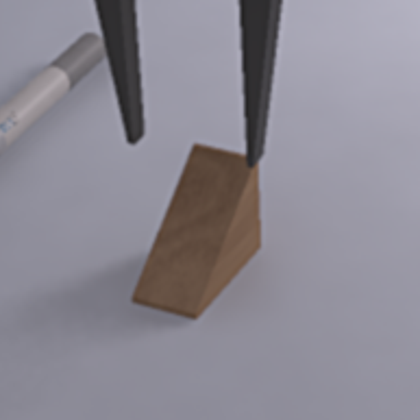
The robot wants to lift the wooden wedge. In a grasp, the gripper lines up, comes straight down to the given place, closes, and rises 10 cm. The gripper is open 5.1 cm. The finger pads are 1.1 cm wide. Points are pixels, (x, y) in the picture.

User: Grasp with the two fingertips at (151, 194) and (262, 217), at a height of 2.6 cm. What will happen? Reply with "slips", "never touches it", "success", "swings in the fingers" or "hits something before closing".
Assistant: success
